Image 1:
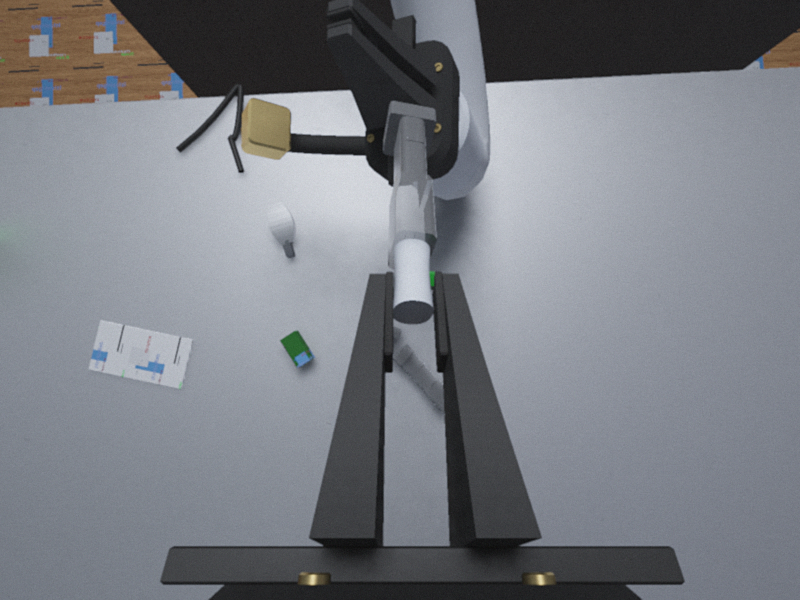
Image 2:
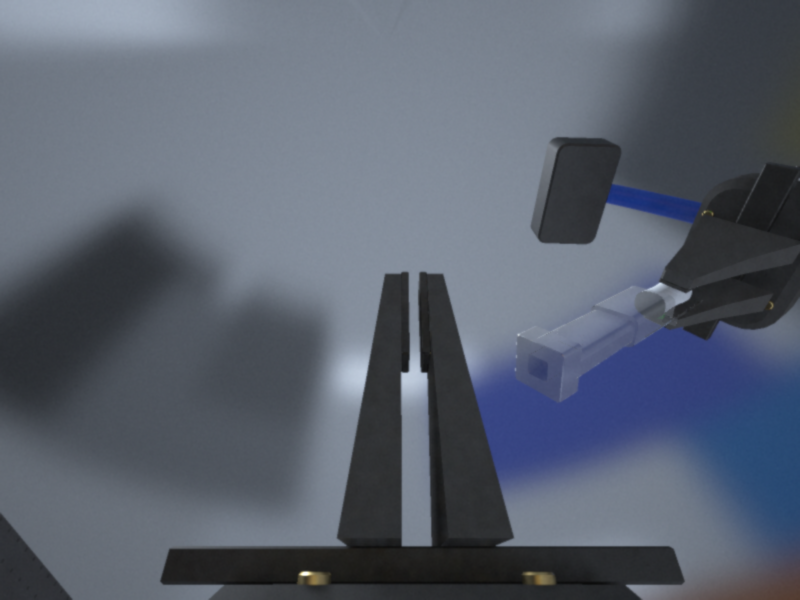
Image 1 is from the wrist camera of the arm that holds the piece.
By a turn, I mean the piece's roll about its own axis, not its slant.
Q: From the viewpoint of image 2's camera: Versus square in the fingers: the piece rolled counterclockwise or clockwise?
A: Counterclockwise
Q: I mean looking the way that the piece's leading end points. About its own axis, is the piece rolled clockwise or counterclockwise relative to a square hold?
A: Clockwise
